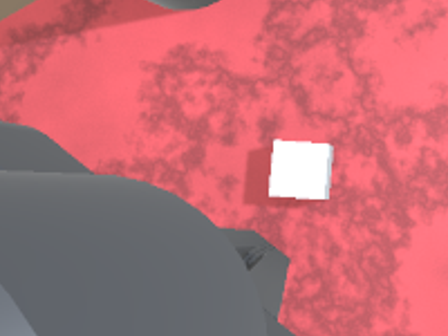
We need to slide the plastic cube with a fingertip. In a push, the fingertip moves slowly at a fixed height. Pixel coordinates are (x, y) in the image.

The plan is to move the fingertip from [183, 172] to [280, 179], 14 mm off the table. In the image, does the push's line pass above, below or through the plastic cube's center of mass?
Below it

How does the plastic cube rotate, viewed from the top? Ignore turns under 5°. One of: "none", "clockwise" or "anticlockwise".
anticlockwise
